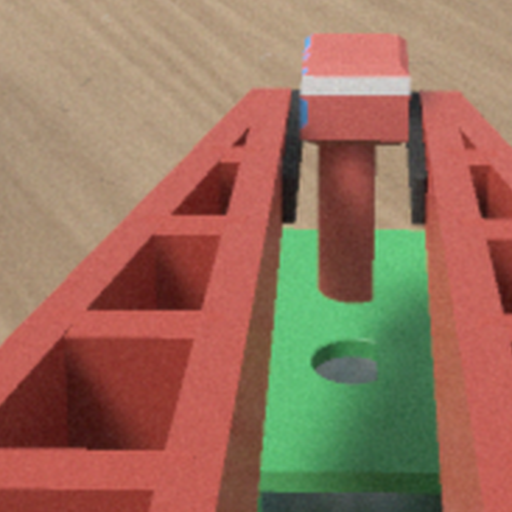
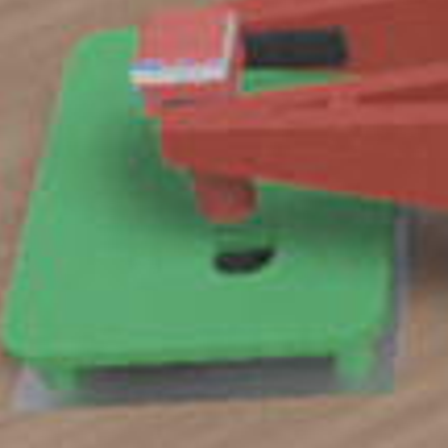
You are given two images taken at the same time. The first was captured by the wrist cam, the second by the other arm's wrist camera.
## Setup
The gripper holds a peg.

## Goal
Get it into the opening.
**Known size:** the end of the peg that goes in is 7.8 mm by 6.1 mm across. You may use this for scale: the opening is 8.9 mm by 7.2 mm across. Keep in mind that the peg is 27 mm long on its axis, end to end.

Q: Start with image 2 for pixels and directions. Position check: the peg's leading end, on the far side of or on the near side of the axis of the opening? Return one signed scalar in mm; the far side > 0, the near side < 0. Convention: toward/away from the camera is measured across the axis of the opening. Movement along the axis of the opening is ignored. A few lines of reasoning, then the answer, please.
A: Image 2: leading end at [227, 200], opening at [242, 251]
Image 1: leading end at [352, 284], opening at [351, 360]
Let g be the gap along the axis, d the offset away from image 2's camera, and s the offset to the right in image 2
s ≈ -0.1 mm
In image 2 it looks 6.8 mm out along the axis: 0.74 g + 0.67 d = 6.8
In image 1 it looks 0.0 mm across the axis (right is positive): 0.95 d + 0.3 s = 0.0
Solving: g = 9.2 mm, d = 0.0 mm
Final answer: 0.0
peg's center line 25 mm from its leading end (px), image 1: [355, 69]
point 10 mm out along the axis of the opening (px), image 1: [352, 278]
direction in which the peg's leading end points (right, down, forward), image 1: [-0.01, 0.97, 0.25]
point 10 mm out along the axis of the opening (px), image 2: [226, 196]
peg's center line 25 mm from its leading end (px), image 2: [184, 47]
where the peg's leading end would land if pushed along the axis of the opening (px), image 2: [242, 251]
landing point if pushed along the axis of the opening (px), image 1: [352, 359]
